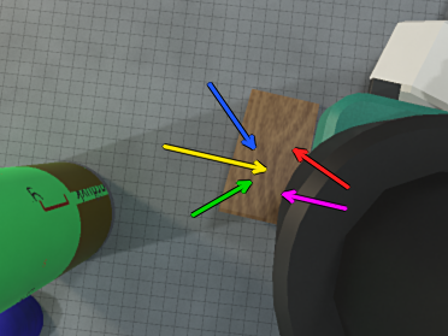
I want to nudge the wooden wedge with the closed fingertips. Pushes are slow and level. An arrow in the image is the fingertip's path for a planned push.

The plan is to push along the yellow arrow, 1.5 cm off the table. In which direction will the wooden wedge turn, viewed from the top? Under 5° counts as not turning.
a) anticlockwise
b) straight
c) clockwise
b
